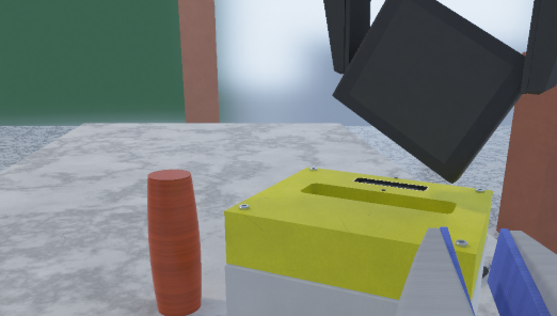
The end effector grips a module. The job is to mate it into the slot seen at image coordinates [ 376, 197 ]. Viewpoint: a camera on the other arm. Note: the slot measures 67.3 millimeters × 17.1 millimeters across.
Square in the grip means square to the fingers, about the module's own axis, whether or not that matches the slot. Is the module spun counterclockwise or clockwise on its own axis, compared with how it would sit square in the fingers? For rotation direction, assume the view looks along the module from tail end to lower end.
Counterclockwise

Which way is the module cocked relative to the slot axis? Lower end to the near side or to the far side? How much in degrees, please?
7 deg to the far side

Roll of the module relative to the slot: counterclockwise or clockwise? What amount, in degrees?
6 deg clockwise

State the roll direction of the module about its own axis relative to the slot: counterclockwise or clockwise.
Clockwise

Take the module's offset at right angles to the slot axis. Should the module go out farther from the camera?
No

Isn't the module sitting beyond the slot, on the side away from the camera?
Yes

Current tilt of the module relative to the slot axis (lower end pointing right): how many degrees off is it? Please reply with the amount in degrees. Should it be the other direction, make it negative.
-28

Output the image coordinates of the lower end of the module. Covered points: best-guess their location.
[394, 136]

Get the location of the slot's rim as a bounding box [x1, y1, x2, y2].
[298, 182, 457, 214]

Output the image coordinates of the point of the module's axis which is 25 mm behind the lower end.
[427, 86]

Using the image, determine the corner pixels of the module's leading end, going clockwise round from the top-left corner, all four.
[330, 94], [344, 94], [459, 179], [451, 184]

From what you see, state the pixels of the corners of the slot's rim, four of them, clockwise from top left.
[298, 191], [313, 182], [457, 202], [451, 214]

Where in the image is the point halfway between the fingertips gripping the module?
[434, 81]

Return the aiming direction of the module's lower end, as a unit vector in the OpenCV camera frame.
[-0.49, 0.77, 0.41]

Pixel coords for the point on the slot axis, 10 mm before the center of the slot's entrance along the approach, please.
[377, 175]

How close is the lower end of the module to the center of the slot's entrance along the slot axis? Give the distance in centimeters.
2.57 cm

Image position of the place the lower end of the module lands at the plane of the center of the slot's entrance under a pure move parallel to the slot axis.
[390, 193]

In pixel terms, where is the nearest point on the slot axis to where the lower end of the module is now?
[380, 138]

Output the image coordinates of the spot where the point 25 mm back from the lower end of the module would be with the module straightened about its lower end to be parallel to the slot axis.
[398, 76]
